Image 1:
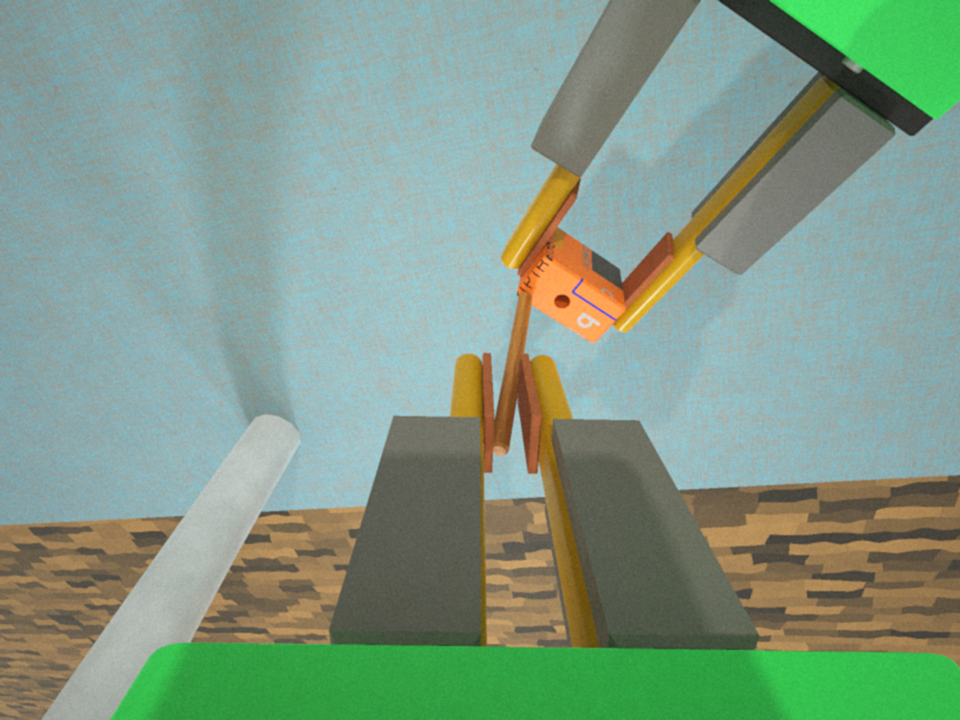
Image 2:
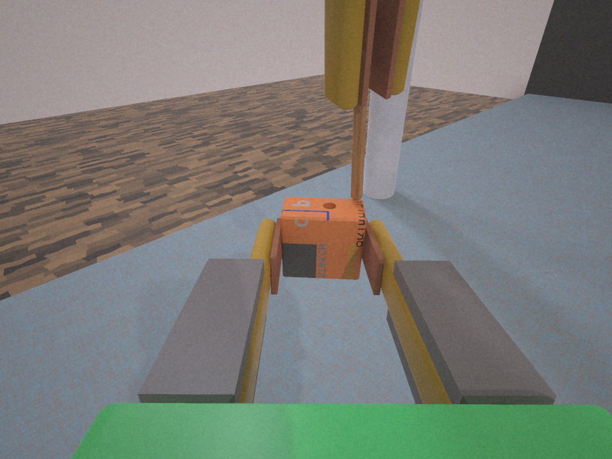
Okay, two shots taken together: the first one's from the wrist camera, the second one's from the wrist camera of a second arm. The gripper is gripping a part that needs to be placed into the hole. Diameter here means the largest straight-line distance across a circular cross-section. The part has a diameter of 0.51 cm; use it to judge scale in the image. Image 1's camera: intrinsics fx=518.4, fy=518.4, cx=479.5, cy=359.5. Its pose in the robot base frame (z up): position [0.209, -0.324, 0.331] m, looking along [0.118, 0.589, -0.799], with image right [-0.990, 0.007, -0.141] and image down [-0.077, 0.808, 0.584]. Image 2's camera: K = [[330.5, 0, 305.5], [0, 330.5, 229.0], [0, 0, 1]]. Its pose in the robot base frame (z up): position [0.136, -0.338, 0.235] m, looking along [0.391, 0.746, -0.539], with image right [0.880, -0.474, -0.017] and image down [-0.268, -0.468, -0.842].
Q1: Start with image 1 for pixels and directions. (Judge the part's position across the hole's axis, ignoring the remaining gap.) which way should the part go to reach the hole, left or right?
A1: right
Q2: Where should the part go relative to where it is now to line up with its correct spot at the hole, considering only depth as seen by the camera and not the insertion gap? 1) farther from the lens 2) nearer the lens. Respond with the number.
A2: 1
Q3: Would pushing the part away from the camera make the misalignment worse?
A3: No
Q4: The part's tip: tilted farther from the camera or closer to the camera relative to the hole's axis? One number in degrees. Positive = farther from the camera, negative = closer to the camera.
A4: -5
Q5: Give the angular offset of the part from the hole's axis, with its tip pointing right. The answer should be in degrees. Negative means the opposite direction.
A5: 0
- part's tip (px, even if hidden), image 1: [525, 296]
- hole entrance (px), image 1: [562, 301]
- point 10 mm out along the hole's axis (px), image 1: [561, 315]
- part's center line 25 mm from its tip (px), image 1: [518, 339]
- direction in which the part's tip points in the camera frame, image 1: [0.16, -0.64, 0.75]
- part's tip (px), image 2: [356, 198]
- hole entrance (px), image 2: [329, 205]
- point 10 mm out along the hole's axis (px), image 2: [330, 184]
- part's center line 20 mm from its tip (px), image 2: [358, 154]
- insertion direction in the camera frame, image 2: [-0.01, 0.84, 0.54]
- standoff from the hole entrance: 1.2 mm
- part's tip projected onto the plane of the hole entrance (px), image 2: [356, 200]
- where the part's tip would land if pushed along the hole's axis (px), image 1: [525, 295]
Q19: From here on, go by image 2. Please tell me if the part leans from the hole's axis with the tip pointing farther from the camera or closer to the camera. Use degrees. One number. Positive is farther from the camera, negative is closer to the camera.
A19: -4
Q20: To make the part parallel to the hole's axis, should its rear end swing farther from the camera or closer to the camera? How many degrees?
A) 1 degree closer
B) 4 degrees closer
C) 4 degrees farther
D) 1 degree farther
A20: B
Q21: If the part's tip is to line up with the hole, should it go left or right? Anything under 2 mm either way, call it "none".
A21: left
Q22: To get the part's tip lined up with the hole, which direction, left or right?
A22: left
